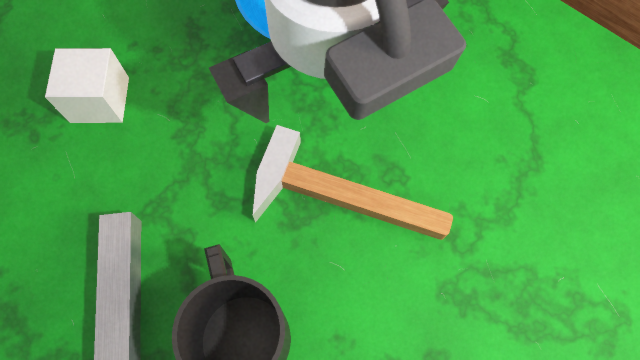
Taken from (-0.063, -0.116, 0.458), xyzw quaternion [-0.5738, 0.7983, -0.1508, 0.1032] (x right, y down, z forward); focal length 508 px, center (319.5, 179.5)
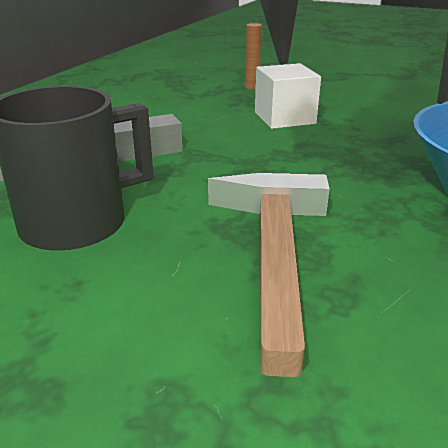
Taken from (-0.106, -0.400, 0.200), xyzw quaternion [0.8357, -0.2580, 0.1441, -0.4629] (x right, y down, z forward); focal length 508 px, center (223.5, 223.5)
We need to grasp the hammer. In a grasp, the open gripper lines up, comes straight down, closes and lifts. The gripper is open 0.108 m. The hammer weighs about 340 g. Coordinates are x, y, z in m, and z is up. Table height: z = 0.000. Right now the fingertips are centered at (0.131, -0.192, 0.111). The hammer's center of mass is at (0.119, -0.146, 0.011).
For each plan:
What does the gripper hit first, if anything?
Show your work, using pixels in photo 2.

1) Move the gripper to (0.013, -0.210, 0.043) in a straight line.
Path of the gripper's tip: (353, 81) to (205, 250)
Height above the table: 0.111 m to 0.043 m
Nothing is in the way.
Answer: Nothing
